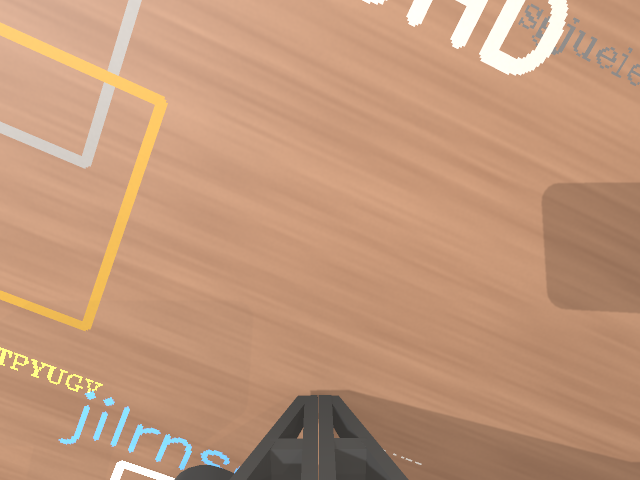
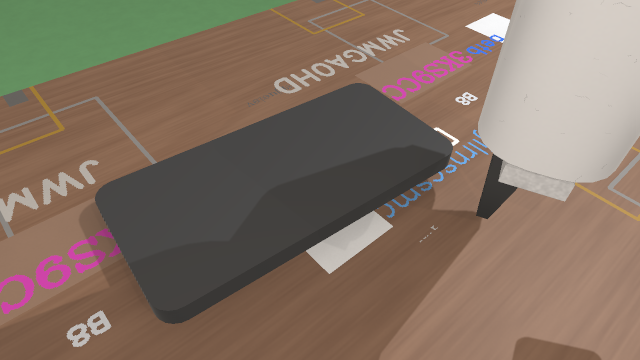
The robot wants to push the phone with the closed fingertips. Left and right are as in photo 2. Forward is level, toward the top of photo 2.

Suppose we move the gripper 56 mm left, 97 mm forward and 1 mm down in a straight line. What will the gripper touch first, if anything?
The phone
